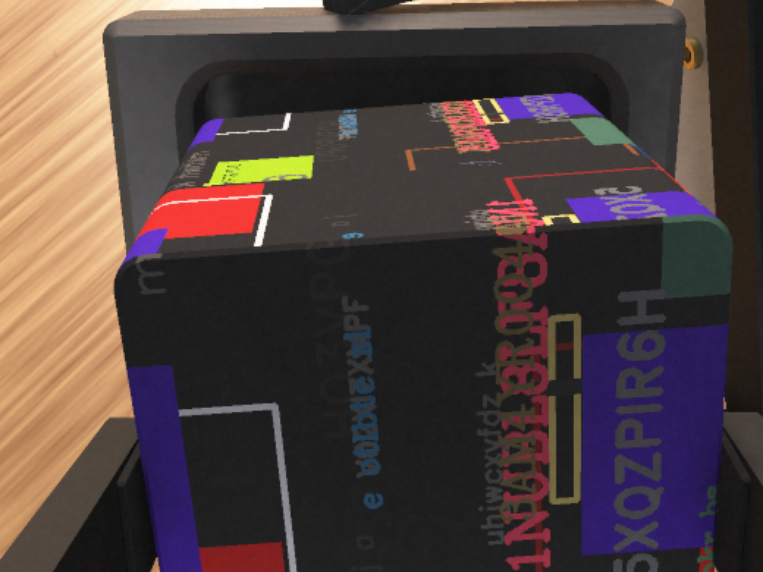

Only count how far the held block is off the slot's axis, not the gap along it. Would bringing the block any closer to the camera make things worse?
No
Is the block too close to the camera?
No.
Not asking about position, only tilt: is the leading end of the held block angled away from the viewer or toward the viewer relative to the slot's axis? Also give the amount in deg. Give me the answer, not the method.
1° toward
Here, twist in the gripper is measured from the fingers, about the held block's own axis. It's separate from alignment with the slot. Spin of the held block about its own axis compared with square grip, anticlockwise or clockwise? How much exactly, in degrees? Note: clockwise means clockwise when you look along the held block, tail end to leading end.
3° anticlockwise
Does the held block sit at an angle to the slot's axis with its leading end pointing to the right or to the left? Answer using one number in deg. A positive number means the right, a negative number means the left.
-2
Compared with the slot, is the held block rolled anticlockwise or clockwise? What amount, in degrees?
3° anticlockwise
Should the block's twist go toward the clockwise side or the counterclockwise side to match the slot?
clockwise
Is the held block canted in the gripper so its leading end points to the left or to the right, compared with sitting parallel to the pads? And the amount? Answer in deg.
3° left
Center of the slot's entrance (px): (403,281)
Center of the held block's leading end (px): (404,297)
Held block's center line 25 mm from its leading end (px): (413,361)
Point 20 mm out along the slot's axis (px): (404,327)
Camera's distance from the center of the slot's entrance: 17.2 cm
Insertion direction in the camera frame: [0.01, -0.42, 0.91]
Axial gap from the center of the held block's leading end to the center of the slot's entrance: 3 mm
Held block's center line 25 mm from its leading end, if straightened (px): (405,359)
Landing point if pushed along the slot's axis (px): (404,290)
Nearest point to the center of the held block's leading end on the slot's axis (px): (404,288)
